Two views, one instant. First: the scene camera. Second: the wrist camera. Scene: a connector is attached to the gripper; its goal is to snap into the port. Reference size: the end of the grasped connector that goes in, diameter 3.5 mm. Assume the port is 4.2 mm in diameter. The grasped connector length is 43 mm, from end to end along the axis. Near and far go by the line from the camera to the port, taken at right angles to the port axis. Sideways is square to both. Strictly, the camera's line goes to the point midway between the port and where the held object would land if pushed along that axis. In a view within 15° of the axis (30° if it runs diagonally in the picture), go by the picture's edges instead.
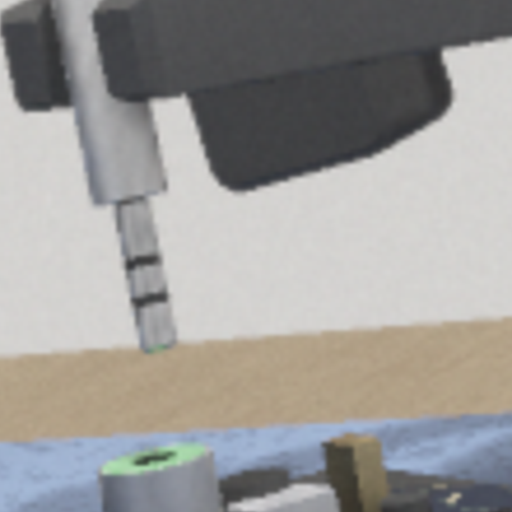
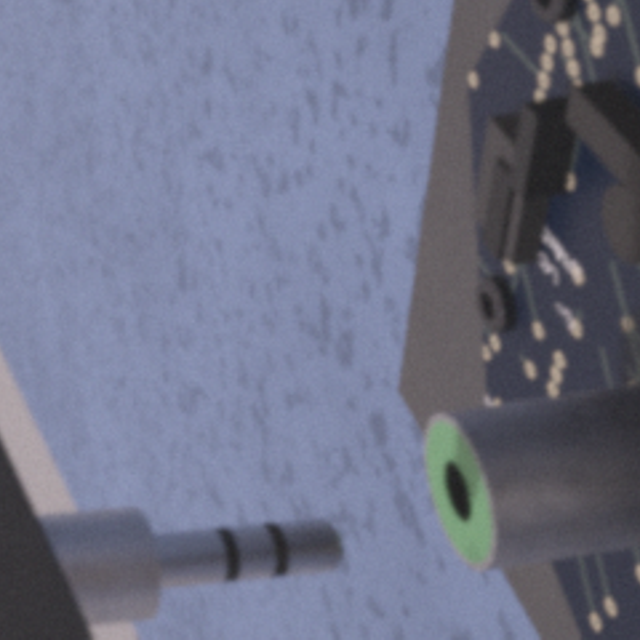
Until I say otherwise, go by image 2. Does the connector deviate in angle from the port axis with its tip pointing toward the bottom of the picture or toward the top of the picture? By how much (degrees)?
3° down
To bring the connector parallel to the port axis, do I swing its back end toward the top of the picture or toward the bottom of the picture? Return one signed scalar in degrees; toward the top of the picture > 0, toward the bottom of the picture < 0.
-3
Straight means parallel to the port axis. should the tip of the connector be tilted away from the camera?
no
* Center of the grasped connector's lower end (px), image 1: (160, 351)
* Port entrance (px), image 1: (154, 459)
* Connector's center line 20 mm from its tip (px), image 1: (117, 135)
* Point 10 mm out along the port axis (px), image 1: (136, 350)
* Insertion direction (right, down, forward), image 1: [0.17, 0.98, -0.04]
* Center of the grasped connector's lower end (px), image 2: (334, 544)
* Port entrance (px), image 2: (458, 491)
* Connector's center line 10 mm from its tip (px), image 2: (197, 557)
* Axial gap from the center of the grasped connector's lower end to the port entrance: 9.5 mm
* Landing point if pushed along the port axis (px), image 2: (467, 523)
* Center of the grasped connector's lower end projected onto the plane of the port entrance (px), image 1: (177, 454)
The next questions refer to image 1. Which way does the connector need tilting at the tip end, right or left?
Left
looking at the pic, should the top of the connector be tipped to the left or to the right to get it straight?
right
